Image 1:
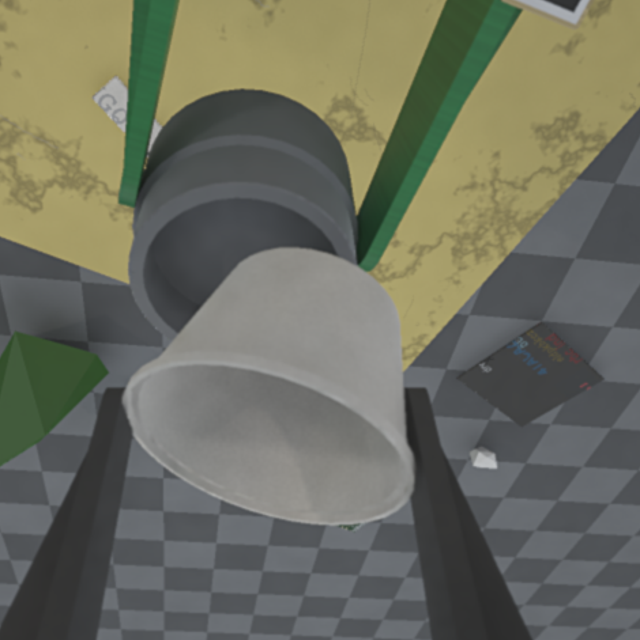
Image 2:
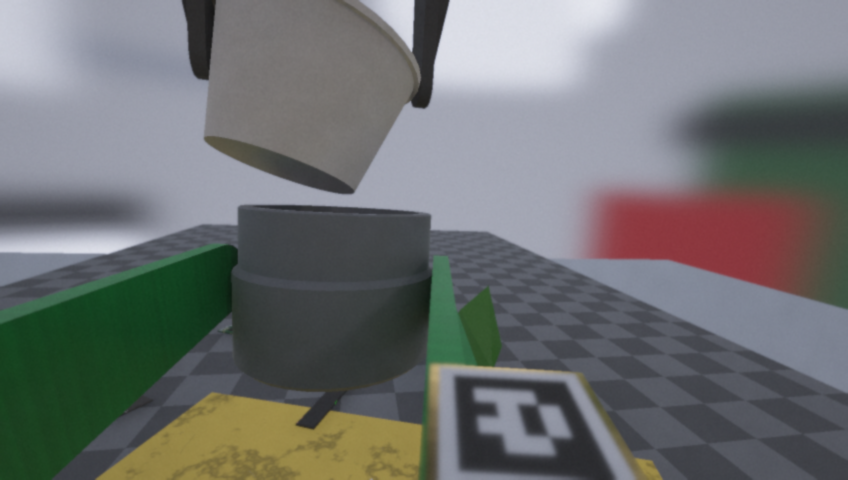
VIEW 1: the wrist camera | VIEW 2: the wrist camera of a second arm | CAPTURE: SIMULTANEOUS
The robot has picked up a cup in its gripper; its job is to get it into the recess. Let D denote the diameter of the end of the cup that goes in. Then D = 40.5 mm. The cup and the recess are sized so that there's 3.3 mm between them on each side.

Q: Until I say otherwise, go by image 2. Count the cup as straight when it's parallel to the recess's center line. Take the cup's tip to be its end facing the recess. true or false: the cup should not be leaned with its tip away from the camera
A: false
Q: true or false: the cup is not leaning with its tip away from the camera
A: true
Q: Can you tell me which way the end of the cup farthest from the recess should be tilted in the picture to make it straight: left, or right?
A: Left
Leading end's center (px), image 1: (310, 315)
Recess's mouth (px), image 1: (243, 284)
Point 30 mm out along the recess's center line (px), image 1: (238, 378)
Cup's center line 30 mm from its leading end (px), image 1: (273, 425)
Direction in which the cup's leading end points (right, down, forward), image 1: [0.28, -0.79, 0.55]
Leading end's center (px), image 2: (284, 169)
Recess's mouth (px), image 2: (340, 209)
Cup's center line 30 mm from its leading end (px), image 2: (316, 71)
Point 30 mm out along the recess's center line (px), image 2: (342, 104)
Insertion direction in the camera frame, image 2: [-0.05, 0.99, 0.12]
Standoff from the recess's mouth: 11 mm
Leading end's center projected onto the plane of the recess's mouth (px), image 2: (284, 206)
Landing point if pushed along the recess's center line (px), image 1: (308, 286)
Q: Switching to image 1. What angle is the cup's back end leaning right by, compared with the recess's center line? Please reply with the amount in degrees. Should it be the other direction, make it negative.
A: -16
